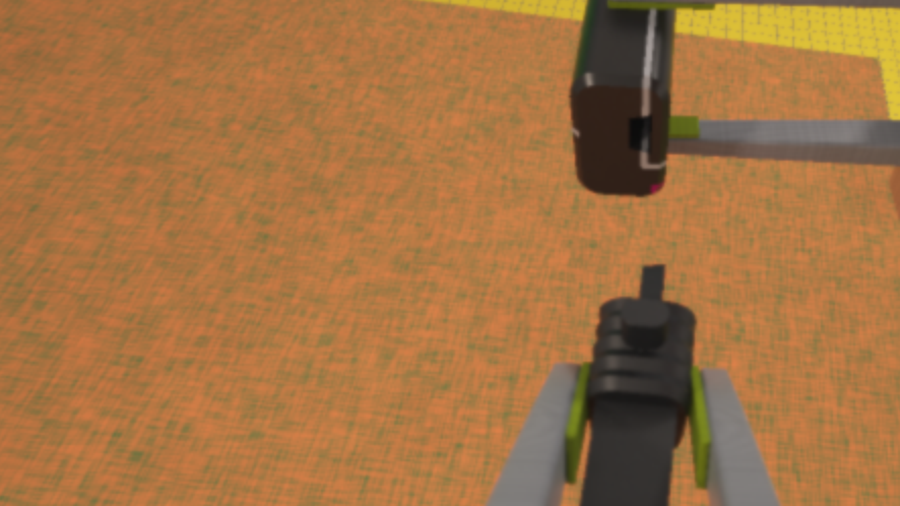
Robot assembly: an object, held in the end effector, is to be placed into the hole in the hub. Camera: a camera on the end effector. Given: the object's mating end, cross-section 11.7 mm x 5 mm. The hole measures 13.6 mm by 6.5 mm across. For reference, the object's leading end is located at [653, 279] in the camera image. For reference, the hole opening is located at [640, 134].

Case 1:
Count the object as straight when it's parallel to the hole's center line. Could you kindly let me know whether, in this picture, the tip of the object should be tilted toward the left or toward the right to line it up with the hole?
The tip should be tilted toward the left.
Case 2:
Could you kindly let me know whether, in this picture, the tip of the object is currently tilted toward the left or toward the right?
The tip is tilted toward the right.
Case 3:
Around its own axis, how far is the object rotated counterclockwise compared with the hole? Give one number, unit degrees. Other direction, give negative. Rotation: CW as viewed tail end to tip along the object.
0
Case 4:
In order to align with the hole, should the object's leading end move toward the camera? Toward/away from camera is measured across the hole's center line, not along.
No
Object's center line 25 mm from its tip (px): [641, 375]
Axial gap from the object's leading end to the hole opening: 58.8 mm
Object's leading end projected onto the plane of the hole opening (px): [665, 105]
